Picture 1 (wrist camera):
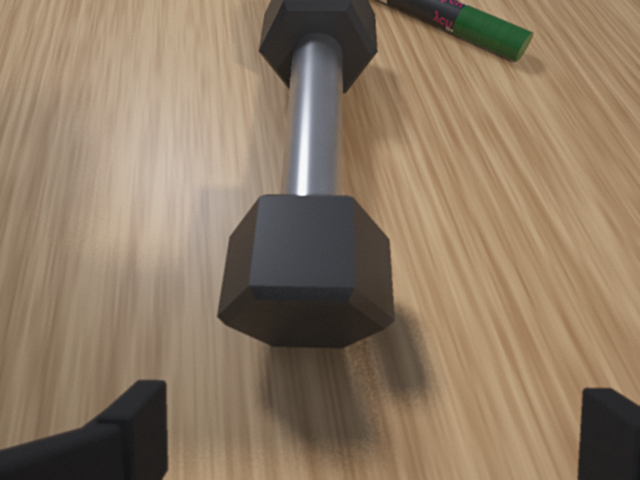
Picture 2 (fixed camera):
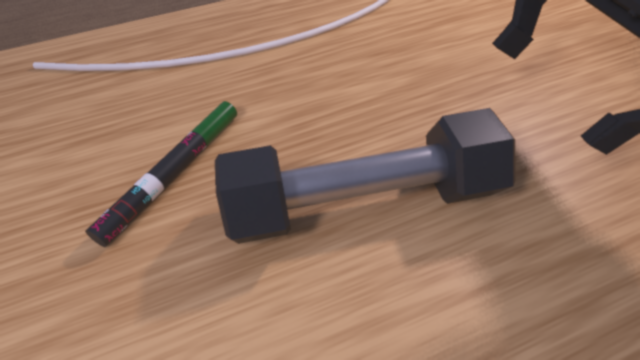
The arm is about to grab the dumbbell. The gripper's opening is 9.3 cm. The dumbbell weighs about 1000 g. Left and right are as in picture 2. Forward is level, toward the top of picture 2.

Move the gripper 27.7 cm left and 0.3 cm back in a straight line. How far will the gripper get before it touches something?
About 6.7 cm
